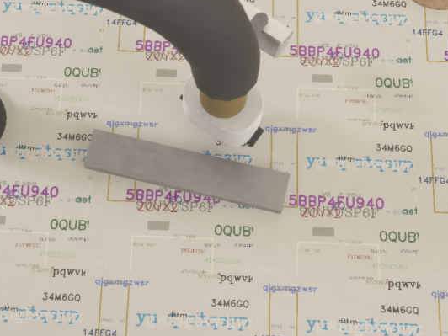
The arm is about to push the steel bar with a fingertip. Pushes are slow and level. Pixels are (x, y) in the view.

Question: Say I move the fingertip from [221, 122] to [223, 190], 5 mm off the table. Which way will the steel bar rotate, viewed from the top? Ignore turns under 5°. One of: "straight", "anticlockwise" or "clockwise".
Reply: clockwise
